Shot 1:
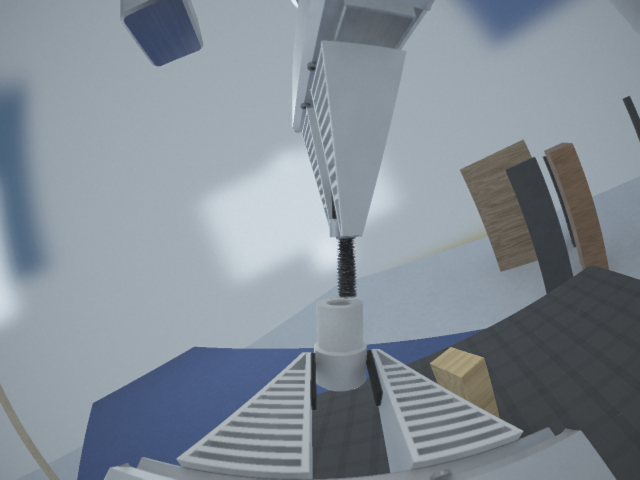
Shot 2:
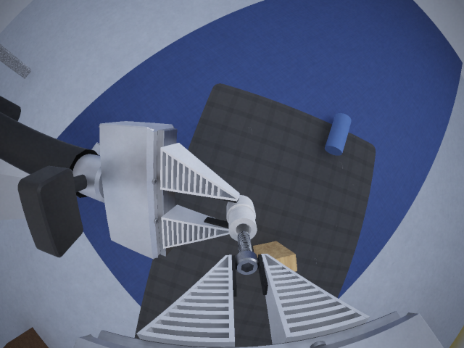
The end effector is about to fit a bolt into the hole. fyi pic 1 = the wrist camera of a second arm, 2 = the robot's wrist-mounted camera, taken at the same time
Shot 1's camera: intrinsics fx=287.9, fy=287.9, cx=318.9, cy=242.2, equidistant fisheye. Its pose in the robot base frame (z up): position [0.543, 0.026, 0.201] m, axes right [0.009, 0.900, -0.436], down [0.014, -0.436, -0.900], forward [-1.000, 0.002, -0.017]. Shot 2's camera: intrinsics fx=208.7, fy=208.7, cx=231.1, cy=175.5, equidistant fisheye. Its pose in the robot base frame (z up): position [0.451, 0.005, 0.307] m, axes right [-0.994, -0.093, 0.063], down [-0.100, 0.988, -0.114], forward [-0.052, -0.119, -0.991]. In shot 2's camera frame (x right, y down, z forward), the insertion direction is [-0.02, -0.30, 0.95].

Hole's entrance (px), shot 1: [339, 302]
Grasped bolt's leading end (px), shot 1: [347, 296]
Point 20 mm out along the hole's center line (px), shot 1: [338, 250]
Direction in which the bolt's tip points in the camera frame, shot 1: [0.03, 1.00, 0.01]
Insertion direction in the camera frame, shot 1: [0.03, 1.00, 0.01]
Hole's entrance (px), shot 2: [242, 230]
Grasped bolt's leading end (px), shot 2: [243, 236]
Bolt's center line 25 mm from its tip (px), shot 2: [246, 261]
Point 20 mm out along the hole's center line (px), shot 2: [245, 249]
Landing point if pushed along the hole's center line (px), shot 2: [243, 234]
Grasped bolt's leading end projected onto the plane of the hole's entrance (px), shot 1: [347, 301]
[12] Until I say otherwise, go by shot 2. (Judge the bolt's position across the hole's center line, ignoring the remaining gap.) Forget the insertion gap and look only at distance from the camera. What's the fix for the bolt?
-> Move it toward the camera.
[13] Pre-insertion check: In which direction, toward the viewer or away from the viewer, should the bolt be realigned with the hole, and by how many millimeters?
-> Toward the viewer, 3.0 mm
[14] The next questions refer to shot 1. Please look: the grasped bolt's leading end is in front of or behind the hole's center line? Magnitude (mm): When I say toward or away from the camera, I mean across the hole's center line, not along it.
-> Behind, 0.9 mm
